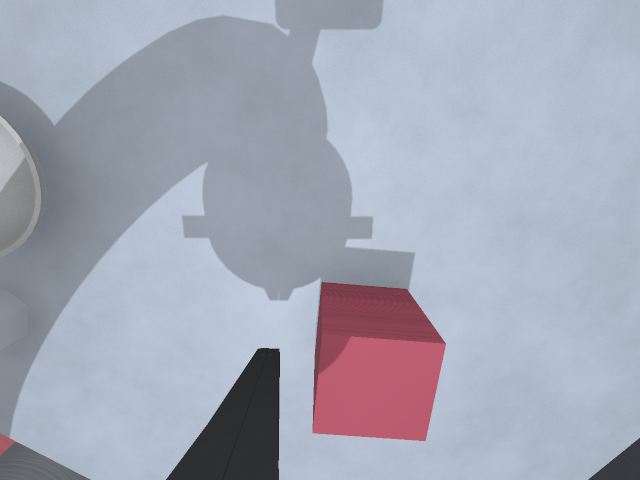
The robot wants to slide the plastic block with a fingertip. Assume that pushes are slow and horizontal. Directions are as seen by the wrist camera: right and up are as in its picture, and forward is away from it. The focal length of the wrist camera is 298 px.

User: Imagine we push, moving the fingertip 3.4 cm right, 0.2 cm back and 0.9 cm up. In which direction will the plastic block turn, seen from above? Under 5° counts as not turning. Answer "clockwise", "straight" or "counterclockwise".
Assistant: clockwise

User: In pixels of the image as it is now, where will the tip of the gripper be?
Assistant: [331, 336]
